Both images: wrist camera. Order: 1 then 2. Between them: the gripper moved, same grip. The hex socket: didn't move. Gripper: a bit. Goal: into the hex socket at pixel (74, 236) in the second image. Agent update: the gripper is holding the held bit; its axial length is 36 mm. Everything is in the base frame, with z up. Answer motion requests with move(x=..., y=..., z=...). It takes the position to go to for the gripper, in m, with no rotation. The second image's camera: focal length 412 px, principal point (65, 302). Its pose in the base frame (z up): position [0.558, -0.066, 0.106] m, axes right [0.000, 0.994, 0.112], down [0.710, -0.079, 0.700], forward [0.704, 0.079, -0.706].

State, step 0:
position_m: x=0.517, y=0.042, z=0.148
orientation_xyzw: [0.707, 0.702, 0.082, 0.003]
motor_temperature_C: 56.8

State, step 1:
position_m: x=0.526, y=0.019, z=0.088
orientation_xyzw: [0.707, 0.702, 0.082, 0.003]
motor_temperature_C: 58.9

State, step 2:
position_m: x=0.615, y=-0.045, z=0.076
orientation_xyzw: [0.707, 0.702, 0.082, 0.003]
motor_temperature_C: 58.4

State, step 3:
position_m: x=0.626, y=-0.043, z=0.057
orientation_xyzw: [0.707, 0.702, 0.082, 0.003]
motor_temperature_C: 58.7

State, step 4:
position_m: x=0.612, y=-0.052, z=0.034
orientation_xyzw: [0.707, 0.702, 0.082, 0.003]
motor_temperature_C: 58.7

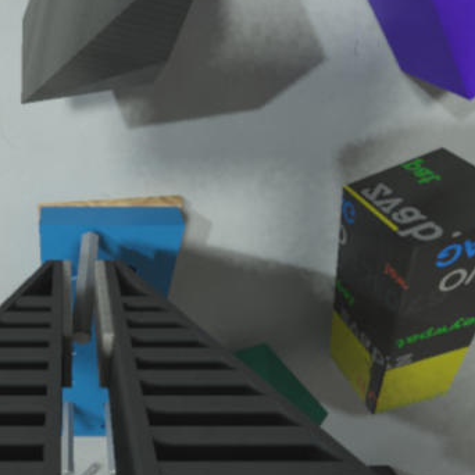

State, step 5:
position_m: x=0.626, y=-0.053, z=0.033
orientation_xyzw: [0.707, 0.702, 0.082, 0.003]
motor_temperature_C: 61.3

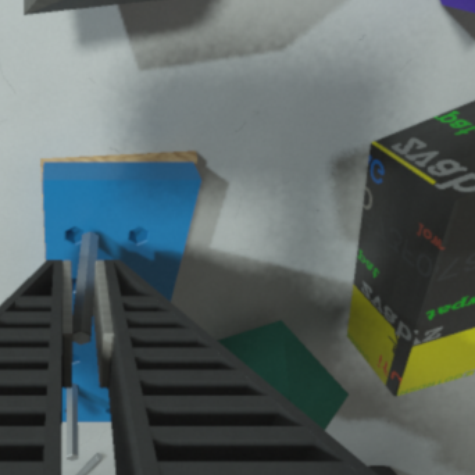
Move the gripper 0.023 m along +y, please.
move(x=0.626, y=-0.030, z=0.033)

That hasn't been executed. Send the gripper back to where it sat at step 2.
move(x=0.615, y=-0.045, z=0.076)
